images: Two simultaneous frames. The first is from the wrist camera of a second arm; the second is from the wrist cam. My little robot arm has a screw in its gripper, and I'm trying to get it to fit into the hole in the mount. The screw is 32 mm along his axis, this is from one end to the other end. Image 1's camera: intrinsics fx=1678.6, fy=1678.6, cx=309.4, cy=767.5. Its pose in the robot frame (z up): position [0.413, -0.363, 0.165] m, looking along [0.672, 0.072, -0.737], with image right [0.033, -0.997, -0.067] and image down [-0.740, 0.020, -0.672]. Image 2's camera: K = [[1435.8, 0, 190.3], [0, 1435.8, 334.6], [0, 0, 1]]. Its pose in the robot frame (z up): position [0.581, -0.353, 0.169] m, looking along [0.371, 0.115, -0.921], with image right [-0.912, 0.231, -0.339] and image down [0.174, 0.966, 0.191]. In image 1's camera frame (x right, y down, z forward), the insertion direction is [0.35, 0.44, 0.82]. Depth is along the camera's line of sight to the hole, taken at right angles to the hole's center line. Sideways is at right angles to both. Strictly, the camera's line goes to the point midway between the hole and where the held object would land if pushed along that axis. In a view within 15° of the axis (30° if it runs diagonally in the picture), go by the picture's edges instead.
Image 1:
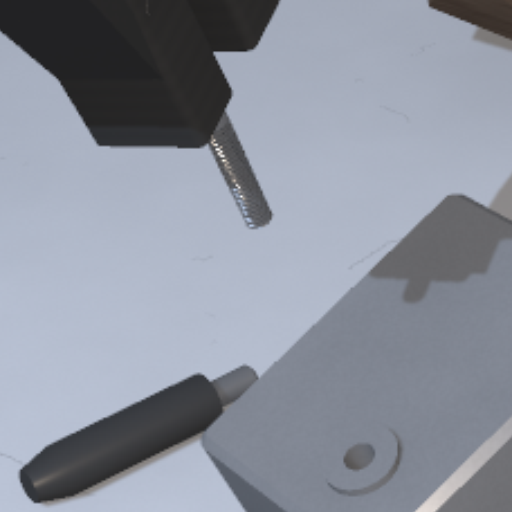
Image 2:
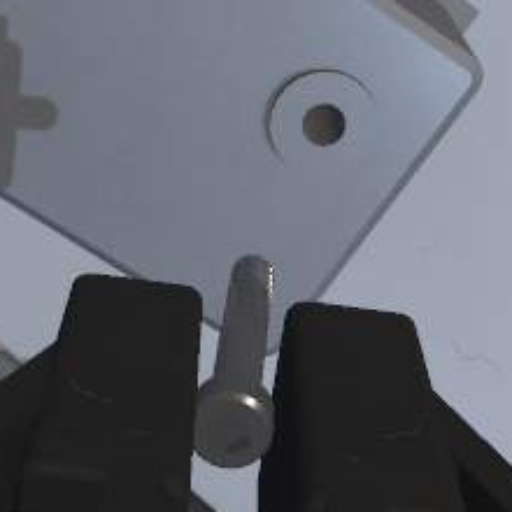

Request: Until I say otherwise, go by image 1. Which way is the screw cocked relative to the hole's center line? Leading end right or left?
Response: left

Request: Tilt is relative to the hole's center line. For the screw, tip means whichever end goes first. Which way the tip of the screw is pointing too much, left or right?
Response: It points too much to the left.

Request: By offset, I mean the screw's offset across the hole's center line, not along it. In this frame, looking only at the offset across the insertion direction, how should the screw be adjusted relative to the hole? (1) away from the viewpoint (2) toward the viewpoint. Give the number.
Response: 2

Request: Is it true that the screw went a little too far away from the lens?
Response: Yes

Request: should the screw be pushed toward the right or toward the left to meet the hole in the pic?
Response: toward the left

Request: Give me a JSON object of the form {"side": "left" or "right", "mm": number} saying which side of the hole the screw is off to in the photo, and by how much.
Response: {"side": "right", "mm": 3.4}

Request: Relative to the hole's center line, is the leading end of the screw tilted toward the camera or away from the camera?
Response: toward

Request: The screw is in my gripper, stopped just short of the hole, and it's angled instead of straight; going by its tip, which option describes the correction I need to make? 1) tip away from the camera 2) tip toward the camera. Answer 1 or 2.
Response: 1

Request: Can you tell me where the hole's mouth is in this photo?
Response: [359, 456]

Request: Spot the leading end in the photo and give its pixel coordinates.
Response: [259, 219]

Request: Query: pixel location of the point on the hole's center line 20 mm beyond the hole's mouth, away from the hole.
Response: [314, 374]

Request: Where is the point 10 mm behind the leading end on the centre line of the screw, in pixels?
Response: [233, 162]

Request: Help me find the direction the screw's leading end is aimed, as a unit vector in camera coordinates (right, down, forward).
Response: [0.33, 0.50, 0.80]

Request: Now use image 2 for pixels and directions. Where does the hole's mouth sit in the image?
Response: [323, 125]

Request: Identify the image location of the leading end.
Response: [252, 273]

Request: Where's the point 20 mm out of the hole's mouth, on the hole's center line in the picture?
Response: [333, 177]

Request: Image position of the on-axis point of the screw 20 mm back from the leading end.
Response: [239, 365]

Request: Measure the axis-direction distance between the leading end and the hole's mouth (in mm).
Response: 42.7 mm

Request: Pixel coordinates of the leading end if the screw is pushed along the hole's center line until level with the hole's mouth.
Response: [251, 140]

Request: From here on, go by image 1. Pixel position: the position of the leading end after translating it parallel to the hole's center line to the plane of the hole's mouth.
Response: [360, 412]

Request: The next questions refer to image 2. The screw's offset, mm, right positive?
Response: -8.7 mm

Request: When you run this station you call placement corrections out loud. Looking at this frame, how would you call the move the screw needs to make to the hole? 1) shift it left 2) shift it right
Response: 2
